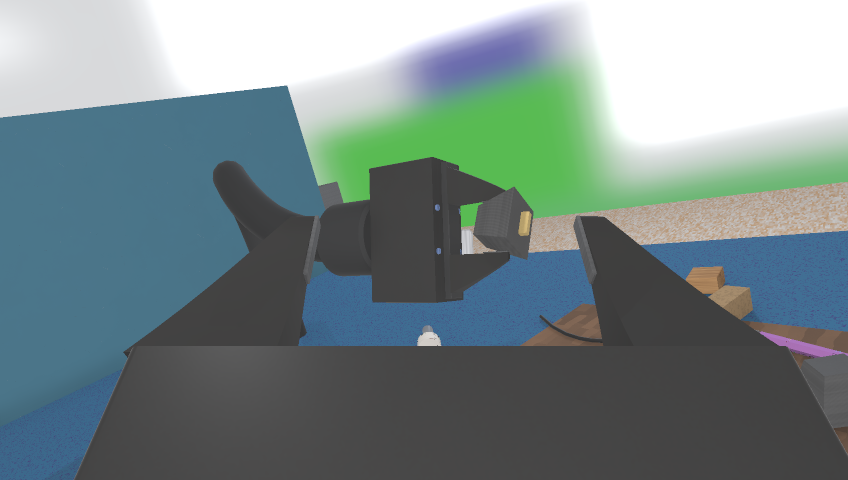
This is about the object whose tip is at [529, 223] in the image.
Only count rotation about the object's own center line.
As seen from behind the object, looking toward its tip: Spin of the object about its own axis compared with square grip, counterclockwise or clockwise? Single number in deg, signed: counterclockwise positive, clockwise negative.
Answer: 23
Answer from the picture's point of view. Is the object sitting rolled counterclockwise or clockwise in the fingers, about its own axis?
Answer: Clockwise
